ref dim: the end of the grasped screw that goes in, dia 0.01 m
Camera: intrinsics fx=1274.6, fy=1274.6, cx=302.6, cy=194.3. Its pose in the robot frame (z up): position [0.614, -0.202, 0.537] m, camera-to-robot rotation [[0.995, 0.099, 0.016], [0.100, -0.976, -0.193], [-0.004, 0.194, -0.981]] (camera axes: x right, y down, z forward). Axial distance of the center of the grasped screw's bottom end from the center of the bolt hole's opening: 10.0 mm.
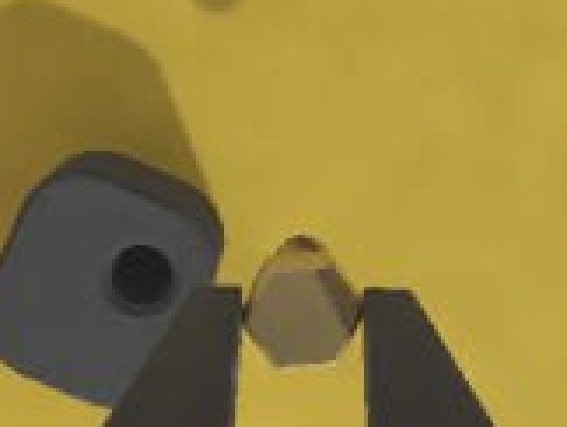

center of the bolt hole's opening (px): (140, 277)
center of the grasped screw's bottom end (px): (302, 263)
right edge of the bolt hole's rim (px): (171, 277)
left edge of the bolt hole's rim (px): (109, 277)
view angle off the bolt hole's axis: 16.6°
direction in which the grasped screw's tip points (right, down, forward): [0.00, -0.19, 0.98]
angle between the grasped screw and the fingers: 19.6°
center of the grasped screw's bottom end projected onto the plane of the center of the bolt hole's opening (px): (302, 248)
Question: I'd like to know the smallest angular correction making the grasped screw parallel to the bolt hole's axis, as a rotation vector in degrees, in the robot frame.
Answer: [0, 0, 0]
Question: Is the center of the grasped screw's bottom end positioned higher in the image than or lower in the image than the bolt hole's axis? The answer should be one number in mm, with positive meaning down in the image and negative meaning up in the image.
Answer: -5.2
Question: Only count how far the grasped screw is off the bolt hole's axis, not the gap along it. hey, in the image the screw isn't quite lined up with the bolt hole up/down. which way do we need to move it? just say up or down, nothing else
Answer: down
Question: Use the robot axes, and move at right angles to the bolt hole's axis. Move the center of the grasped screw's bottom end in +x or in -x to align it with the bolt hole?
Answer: -x
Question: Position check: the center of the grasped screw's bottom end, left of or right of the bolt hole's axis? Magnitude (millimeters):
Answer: 28.0 mm right
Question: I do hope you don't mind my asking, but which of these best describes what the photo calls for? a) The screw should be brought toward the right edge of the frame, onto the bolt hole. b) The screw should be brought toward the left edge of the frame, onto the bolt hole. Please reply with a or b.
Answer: b
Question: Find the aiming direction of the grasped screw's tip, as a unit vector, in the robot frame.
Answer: [0.00, 0.00, -1.00]
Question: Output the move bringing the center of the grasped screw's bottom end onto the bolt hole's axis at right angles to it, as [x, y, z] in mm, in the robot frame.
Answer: [-27.3, -7.9, 0.0]
